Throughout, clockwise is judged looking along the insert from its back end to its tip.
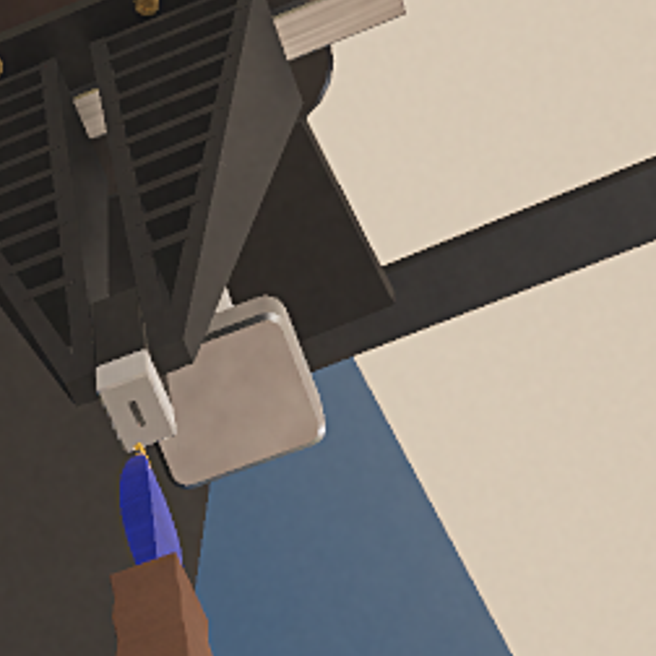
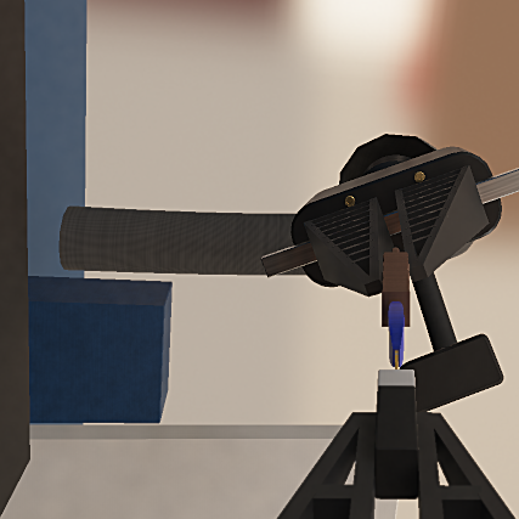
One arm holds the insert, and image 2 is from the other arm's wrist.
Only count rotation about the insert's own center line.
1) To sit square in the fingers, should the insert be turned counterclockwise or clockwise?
Clockwise
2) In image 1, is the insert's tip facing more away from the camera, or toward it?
Away
